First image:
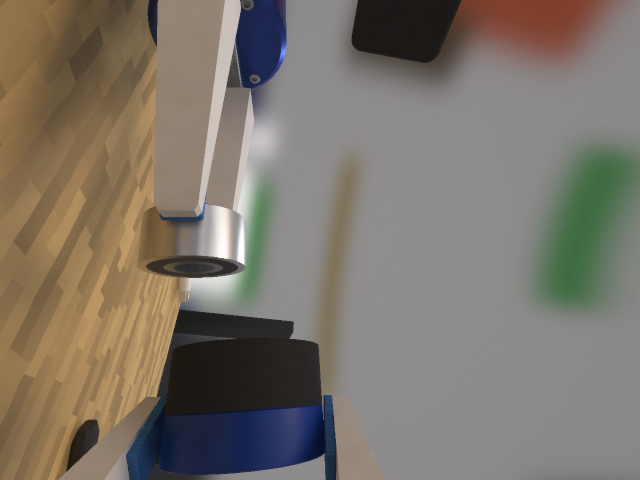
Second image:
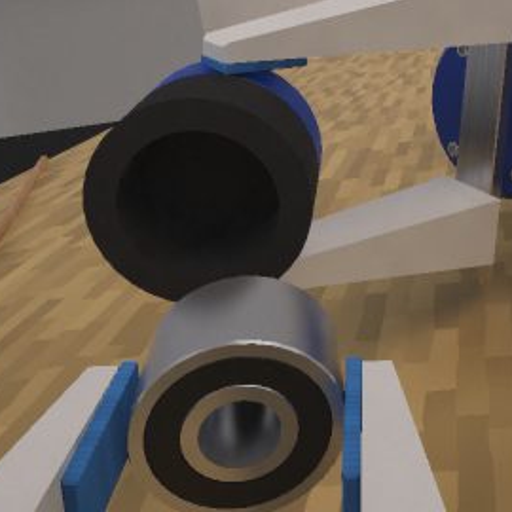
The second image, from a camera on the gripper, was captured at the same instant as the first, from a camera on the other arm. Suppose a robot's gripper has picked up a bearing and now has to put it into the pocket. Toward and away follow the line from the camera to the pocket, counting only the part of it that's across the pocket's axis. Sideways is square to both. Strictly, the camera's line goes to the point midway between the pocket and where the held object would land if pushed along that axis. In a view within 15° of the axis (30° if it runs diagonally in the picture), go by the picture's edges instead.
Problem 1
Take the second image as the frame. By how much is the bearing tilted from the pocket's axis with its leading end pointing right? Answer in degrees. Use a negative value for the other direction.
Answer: -8

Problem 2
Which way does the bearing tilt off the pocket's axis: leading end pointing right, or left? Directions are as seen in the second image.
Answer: Left

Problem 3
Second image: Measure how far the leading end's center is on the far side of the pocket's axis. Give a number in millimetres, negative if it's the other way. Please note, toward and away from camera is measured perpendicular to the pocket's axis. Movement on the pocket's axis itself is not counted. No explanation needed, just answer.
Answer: +10

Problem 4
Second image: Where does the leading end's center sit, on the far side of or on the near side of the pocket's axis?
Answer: Far side
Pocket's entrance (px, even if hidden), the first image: (248, 349)
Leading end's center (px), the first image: (194, 268)
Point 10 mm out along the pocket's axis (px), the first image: (249, 317)
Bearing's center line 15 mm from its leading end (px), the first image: (196, 221)
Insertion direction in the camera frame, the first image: [0.06, 0.90, -0.43]
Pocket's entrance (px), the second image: (198, 206)
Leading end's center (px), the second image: (244, 358)
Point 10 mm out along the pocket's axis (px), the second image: (184, 233)
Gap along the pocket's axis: 23 mm
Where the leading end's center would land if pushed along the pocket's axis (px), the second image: (265, 276)
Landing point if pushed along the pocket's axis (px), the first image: (186, 346)
